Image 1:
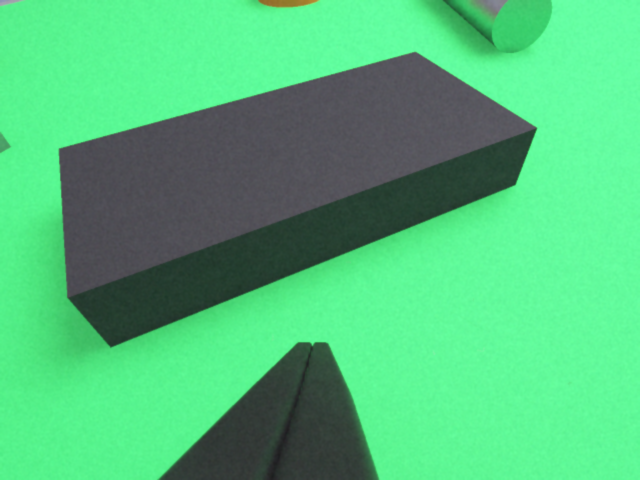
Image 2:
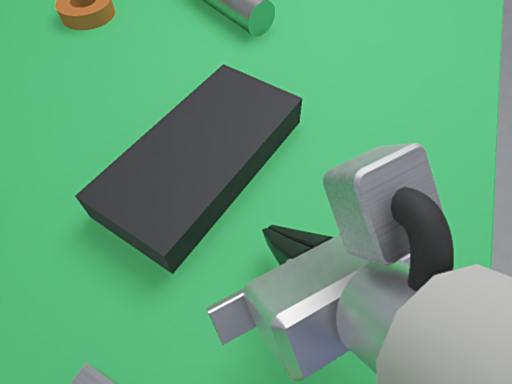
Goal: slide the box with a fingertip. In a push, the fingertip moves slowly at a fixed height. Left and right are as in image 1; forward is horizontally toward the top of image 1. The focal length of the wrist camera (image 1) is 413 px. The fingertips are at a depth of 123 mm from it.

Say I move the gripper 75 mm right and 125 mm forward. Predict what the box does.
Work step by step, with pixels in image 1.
The push goes from [313, 363] to [466, 124].
In image 1, it goes mostly up.
The center of mass is at [296, 167].
The push's line passes right of the center of mass.
Pushing up, right of the center of mass, turns it counterclockwise.
Answer: It slides, and turns counterclockwise by about 15° (seen from above).
